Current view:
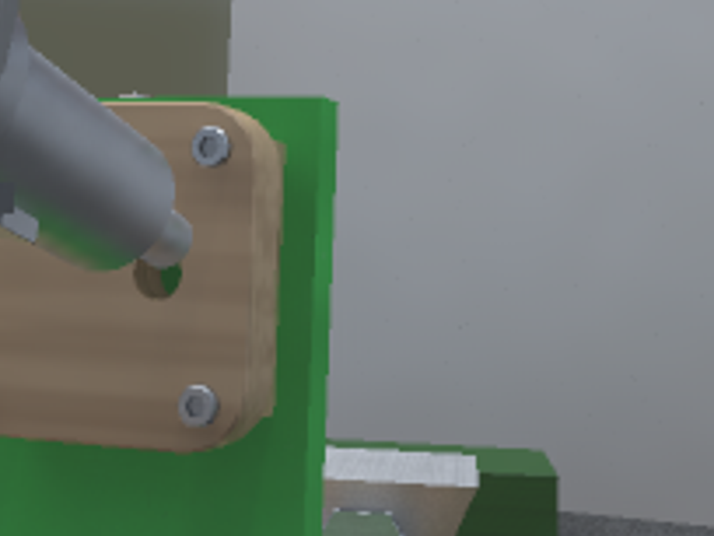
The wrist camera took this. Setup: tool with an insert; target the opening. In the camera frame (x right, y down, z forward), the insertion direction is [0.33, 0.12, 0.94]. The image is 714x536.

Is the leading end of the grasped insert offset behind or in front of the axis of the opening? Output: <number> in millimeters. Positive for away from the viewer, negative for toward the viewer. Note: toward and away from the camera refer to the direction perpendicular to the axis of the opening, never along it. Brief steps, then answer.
Leading end at [169, 242], opening at [157, 273]
Gap along the axis ≈ 13.6 mm
Pushed straight in, it lands at [223, 246]
Its miss has a component of 63.9 px toward the viewer
Scale that way ≈ 7.93 px/mm
Offset = 63.9 / 7.93 = 8.1 mm
So: -8.1

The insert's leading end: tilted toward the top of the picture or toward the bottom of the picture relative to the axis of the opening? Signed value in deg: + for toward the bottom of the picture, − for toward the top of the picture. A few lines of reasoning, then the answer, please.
Leading end at [169, 242]
30 mm back along its center line: [14, 139]
If it were straight, that would be at [3, 227]
The difference has a component of 89.5 px toward the top of the picture
At about 12.23 px/mm, that's 89.5 / 12.23 = 7.3 mm
Its rear end leans asin(7.3 / 30) = 14° that way, so its leading end points toward the bottom of the picture
So: 14

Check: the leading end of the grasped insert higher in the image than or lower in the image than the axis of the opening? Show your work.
Leading end at [169, 242], opening at [157, 273]
Gap along the axis ≈ 13.6 mm
Pushed straight in, it lands at [223, 246]
Its miss has a component of 30.5 px toward the top of the picture
Scale that way ≈ 8.8 px/mm
Offset = 30.5 / 8.8 = 3.5 mm
So: higher
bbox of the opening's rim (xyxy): [133, 246, 181, 300]
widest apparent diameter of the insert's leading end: 50 px
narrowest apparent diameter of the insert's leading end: 43 px
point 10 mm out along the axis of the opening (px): [114, 272]
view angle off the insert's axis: 31 deg
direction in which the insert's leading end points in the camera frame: [0.32, 0.35, 0.88]
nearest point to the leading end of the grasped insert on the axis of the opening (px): [97, 271]
